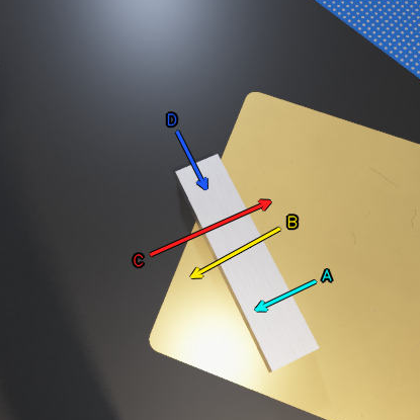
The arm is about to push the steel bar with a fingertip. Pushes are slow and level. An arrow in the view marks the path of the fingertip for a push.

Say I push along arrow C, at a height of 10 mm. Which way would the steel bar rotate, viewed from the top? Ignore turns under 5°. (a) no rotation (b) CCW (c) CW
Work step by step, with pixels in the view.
The push goes from (151, 254) to (269, 201).
In the view, it goes mostly right.
The center of mass is at (242, 257).
The push's line passes above the center of mass.
Pushing right, above the center of mass, turns it clockwise.
Answer: c
